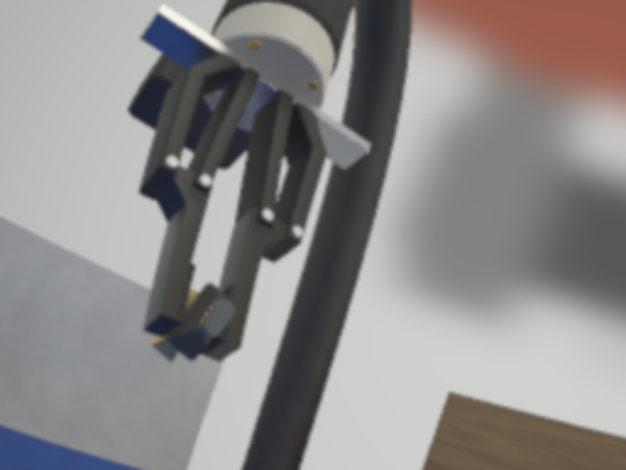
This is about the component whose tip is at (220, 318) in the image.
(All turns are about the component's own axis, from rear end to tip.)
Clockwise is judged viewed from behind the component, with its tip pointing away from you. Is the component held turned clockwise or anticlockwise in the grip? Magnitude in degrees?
anticlockwise, 18°
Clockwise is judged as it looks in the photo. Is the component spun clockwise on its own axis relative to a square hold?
yes
